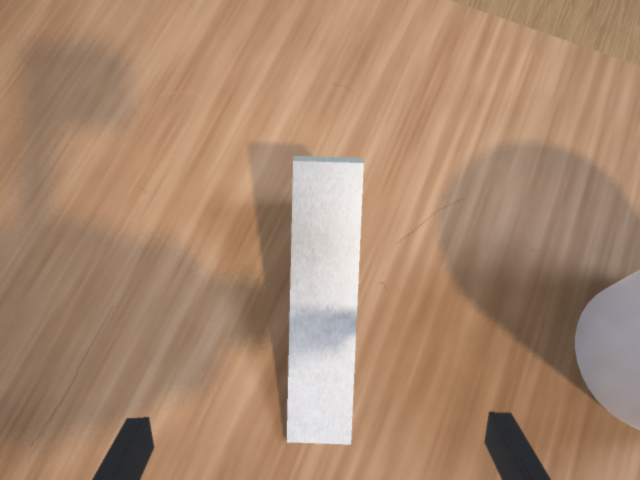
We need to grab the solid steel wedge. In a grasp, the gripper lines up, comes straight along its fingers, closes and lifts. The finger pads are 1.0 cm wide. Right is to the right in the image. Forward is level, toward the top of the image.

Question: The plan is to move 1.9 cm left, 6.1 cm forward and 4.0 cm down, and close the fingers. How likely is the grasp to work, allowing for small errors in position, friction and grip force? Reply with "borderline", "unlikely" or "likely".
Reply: borderline

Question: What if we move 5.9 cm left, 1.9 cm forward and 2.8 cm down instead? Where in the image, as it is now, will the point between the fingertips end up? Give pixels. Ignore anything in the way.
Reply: (131, 350)

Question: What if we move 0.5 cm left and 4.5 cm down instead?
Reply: (304, 409)

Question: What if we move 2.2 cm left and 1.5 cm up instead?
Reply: (215, 439)

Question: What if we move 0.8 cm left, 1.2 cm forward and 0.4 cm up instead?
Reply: (285, 376)
